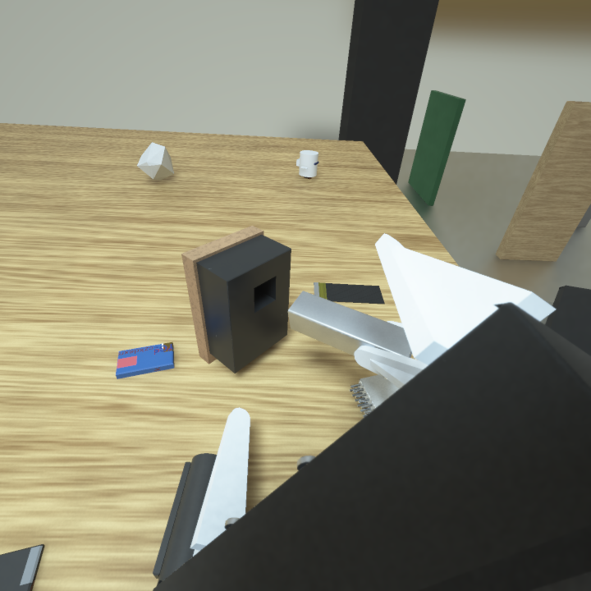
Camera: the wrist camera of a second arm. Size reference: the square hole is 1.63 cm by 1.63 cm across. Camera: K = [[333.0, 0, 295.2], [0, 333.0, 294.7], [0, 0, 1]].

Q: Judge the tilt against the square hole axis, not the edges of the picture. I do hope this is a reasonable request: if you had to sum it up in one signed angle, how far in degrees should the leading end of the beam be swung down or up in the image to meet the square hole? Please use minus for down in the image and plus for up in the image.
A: +8°
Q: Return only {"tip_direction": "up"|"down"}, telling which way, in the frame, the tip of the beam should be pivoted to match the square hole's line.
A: {"tip_direction": "up"}
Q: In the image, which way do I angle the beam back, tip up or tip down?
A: Tip up
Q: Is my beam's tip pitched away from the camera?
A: No.
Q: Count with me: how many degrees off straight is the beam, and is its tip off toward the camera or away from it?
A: 6 degrees, toward the camera.
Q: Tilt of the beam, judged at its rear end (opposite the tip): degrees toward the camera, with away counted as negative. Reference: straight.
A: -6°
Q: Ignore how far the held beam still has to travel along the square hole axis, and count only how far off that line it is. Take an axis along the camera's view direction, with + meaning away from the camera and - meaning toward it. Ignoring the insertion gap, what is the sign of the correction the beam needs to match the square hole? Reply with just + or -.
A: +
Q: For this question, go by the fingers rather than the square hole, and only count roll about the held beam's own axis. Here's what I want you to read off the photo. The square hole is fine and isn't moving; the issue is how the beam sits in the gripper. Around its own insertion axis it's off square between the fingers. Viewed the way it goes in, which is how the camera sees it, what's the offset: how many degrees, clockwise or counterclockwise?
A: 14 degrees counterclockwise
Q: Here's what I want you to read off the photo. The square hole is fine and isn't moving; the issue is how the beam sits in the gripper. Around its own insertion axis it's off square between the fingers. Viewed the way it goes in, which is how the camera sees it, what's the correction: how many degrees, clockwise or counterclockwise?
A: 14 degrees clockwise
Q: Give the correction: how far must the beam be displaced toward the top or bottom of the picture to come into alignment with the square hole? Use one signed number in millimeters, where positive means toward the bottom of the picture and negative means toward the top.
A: +1.5 mm
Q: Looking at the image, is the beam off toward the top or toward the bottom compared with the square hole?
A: It's off toward the top of the image.
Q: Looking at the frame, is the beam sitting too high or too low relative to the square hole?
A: Too high
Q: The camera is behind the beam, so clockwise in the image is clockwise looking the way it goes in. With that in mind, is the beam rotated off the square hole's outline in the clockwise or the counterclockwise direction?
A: It's rotated off in the counterclockwise direction.
